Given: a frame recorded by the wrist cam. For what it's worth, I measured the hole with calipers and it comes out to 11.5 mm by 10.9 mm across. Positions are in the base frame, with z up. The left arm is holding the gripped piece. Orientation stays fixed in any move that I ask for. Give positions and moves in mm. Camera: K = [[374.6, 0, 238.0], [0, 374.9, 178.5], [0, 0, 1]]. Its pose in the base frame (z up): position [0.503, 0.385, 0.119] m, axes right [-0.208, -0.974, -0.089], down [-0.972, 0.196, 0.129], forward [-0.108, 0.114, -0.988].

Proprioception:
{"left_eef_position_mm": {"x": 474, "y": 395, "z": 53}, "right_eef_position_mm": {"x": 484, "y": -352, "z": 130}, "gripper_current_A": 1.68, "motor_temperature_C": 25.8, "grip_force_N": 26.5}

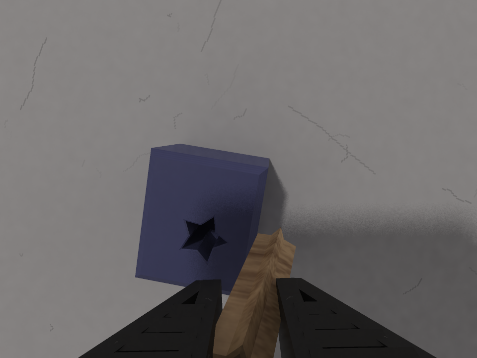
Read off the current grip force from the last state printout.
26.5 N

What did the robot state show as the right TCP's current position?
{"x": 484, "y": -352, "z": 130}

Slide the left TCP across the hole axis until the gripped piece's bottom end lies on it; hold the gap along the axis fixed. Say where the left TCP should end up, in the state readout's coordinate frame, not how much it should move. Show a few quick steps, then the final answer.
Now at {"x": 474, "y": 395, "z": 53}
Move by {"x": 4, "y": 17, "z": 0}
x: 474 + 4 = 478
y: 395 + 17 = 412
z: 53 + 0 = 53
Answer: {"x": 478, "y": 412, "z": 53}
